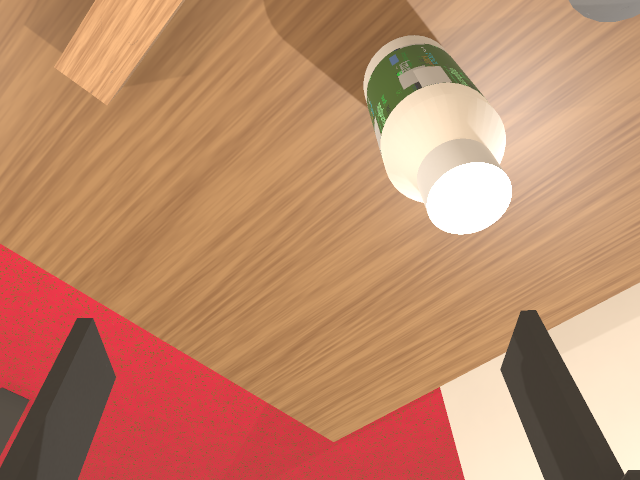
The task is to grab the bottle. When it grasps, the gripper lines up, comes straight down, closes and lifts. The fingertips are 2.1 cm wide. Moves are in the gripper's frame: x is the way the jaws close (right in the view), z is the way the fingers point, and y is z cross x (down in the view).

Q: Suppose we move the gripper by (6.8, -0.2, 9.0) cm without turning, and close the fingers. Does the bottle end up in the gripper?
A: Yes.

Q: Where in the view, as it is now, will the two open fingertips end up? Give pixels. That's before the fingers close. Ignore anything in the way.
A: (355, 162) and (603, 159)

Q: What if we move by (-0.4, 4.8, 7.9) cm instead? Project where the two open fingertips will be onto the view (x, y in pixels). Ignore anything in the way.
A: (185, 281) and (412, 277)

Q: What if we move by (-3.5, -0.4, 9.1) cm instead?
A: (87, 160) and (342, 158)
